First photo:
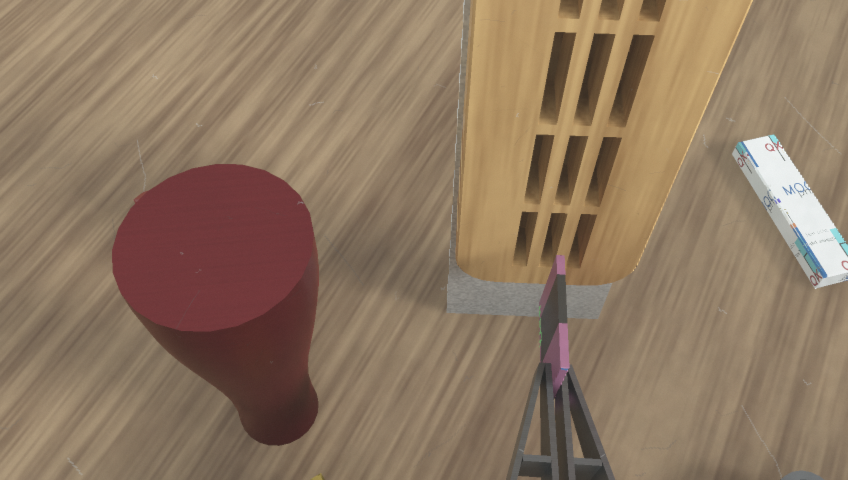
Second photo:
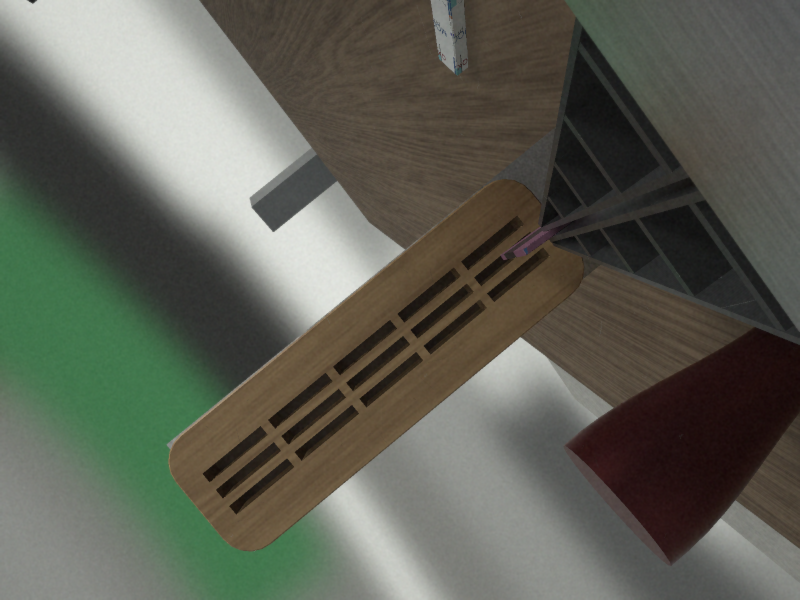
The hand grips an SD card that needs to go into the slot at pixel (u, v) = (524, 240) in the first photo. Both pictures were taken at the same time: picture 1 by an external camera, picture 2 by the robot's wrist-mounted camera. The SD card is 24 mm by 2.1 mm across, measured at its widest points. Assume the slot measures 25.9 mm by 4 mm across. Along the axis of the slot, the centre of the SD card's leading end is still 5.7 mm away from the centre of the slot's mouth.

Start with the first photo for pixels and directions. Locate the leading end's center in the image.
[551, 279]

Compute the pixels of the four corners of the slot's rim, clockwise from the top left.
[521, 211], [538, 212], [526, 266], [511, 265]

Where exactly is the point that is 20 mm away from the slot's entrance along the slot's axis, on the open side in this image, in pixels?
[526, 308]

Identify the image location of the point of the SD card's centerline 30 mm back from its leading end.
[554, 382]

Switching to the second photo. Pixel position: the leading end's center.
[530, 237]

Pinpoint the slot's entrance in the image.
[518, 274]

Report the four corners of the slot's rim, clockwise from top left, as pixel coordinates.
[486, 293], [543, 247], [550, 256], [494, 302]

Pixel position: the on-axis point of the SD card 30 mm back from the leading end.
[556, 228]

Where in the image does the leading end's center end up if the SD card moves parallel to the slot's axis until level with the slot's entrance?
[525, 239]

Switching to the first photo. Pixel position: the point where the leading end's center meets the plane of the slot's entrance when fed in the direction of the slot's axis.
[550, 261]

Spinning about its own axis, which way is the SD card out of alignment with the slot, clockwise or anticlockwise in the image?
It's out clockwise.

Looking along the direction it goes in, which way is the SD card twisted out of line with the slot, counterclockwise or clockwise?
It's twisted 3.7° clockwise out of line.

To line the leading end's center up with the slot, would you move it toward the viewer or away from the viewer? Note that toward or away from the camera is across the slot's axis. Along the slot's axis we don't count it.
toward

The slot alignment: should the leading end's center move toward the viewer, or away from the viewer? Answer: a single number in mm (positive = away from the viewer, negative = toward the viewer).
-11

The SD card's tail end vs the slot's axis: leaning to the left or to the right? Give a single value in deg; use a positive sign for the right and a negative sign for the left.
-0.8

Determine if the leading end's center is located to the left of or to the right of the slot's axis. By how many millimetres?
right, 7 mm

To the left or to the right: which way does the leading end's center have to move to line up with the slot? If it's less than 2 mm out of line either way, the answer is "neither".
left

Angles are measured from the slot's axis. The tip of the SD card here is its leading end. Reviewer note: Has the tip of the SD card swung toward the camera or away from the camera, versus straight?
The tip has swung 2.6° away from the camera.

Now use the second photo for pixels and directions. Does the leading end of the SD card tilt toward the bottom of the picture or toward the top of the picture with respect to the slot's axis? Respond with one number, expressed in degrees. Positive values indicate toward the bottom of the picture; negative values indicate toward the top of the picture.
-2.0

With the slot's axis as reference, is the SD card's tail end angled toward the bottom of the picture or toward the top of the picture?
down
